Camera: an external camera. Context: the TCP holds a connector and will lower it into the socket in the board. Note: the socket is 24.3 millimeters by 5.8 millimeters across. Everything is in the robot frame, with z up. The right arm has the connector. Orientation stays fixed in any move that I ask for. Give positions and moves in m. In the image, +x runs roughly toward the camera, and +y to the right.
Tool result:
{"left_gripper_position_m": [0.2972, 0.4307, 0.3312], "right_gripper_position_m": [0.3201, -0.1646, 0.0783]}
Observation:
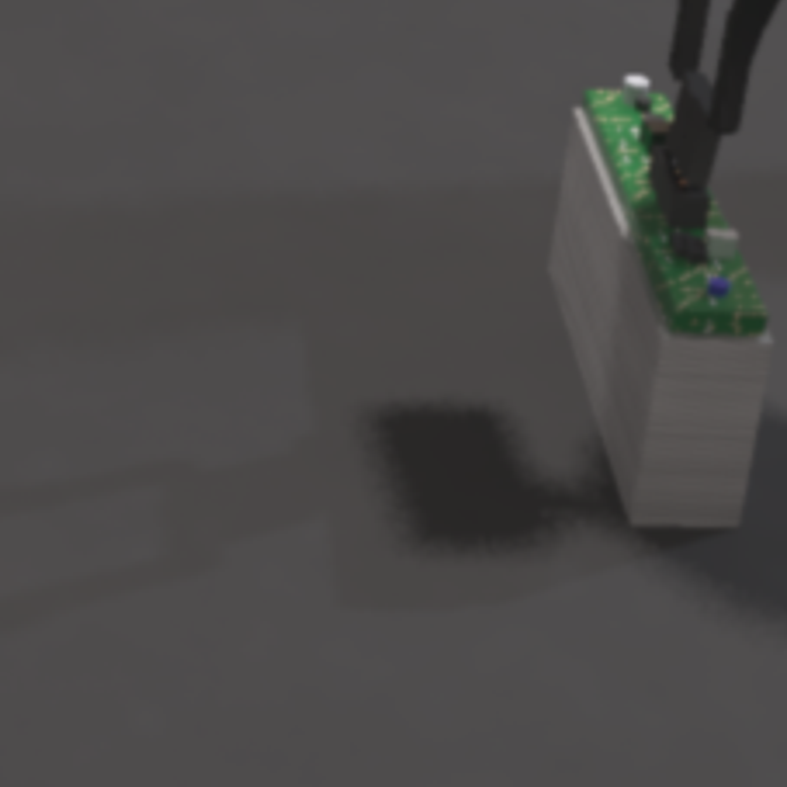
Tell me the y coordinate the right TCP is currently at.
-0.1646
